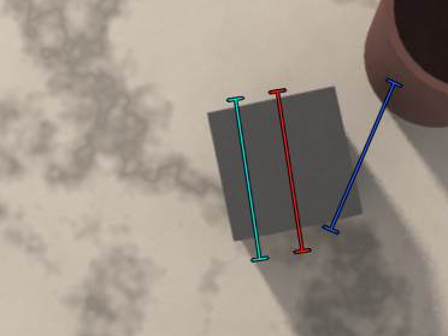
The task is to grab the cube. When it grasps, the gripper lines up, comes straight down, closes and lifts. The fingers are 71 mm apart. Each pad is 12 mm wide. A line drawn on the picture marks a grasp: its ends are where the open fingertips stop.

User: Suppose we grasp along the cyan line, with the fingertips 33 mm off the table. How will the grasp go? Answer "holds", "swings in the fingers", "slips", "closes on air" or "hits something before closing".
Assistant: holds
